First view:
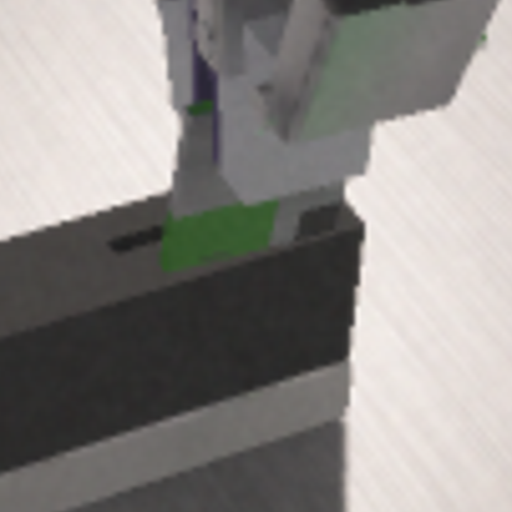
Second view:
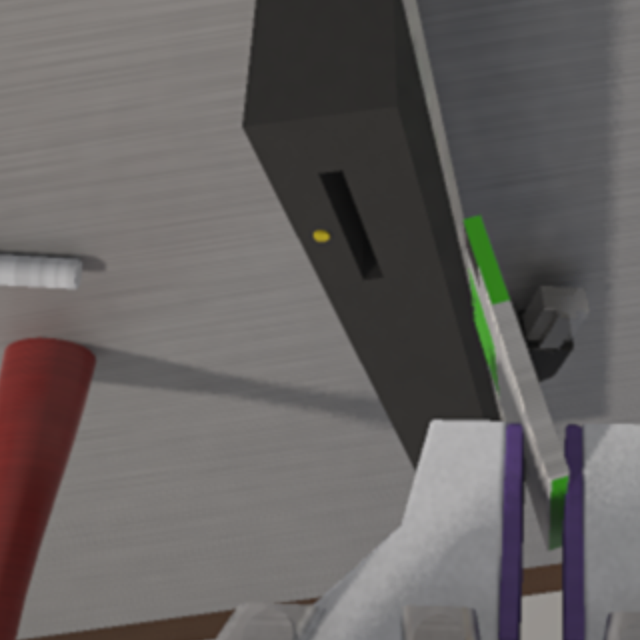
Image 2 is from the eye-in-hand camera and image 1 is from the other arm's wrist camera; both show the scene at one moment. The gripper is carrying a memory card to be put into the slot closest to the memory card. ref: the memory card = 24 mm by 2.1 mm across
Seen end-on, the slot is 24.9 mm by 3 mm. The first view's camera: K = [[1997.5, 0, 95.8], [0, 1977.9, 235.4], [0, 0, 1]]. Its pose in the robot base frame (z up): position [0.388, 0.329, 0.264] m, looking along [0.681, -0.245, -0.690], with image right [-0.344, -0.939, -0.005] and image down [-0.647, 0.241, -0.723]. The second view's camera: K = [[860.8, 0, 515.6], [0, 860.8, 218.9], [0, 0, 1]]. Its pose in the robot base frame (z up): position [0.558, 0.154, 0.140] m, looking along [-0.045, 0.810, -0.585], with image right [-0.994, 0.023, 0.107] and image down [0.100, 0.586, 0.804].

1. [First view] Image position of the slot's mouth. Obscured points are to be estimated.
[192, 223]
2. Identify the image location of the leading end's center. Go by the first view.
[247, 246]
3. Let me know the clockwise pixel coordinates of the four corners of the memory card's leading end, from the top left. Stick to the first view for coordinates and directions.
[159, 262], [327, 219], [333, 231], [164, 274]
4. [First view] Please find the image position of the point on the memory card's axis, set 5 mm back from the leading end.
[252, 224]
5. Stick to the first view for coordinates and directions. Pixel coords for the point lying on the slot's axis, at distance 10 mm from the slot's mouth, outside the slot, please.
[194, 170]
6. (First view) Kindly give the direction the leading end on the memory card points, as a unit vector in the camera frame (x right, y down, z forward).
[-0.06, 0.59, 0.80]
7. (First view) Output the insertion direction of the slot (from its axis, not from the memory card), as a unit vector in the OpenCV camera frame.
[0.01, 0.72, 0.69]
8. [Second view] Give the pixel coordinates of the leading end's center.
[477, 272]
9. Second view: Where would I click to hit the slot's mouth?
[353, 230]
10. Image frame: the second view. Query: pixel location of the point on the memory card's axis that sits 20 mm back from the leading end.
[523, 414]
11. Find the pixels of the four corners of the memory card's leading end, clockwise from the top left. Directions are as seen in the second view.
[462, 218], [480, 214], [489, 317], [475, 321]
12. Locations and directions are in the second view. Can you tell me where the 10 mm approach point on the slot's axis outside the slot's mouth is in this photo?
[353, 294]
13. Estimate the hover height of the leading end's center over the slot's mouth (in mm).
9.3
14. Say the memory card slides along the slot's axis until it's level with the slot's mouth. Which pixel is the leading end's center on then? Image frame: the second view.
[471, 213]
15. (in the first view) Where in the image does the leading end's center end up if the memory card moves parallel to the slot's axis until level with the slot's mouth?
[243, 296]
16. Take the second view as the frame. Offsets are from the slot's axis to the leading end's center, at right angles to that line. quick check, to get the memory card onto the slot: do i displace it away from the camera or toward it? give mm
away from the camera, 2.5 mm
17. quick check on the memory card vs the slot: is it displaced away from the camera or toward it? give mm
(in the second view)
toward the camera, 2.5 mm
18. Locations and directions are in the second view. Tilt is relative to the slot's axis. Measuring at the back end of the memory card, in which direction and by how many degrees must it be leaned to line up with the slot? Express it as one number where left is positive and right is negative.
+11°
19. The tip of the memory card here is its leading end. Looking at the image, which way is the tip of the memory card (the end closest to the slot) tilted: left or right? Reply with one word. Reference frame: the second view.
left
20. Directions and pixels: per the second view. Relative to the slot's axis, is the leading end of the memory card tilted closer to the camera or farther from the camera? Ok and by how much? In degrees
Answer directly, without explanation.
1° farther
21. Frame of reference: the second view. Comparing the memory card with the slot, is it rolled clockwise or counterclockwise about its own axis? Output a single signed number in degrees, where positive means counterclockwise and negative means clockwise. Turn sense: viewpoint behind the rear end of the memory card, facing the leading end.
-3
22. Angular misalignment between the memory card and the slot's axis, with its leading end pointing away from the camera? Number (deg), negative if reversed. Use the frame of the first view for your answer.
10
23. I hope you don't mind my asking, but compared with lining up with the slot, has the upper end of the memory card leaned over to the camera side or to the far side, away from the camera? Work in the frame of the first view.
Camera side
